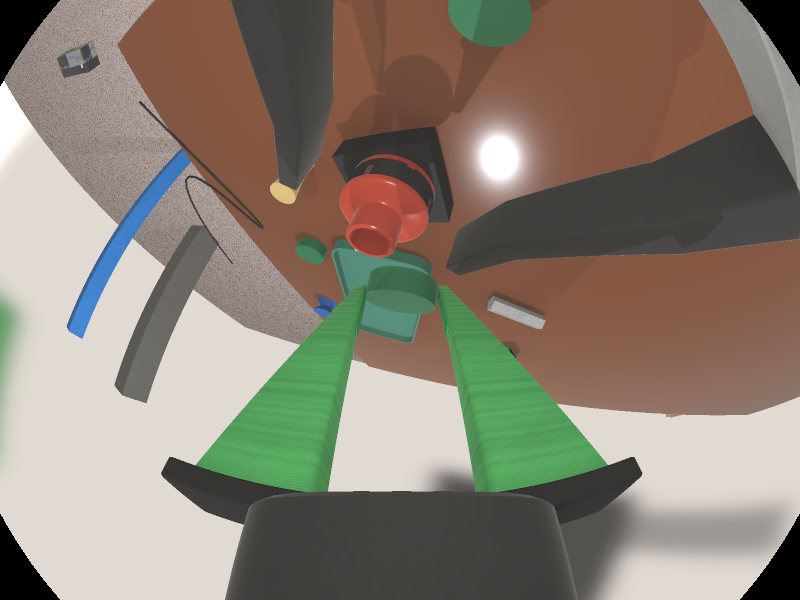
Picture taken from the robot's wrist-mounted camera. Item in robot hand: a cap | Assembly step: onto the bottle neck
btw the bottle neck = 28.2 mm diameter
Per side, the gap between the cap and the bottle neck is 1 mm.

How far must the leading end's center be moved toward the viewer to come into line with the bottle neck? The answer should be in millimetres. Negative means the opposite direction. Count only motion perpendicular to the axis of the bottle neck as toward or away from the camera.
-6.4
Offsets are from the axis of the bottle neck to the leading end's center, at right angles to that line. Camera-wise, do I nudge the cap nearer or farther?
farther
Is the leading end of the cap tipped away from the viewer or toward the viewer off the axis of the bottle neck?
Toward
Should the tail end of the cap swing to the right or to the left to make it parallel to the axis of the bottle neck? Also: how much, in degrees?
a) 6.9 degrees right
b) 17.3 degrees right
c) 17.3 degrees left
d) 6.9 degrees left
d
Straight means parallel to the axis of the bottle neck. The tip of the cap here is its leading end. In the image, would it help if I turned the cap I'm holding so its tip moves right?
Yes
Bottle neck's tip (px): (369, 242)
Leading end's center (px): (403, 281)
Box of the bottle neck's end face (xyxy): [346, 225, 393, 257]
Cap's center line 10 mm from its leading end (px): (400, 300)
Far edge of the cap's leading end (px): (397, 291)
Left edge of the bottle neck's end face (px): (346, 234)
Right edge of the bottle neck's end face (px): (393, 250)
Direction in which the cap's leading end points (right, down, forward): [0.17, -0.94, 0.30]
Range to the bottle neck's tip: 15.3 cm
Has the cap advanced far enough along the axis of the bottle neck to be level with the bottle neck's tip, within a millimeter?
No
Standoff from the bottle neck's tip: 18.8 mm
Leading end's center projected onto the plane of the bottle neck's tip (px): (413, 250)
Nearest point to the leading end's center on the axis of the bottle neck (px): (357, 271)
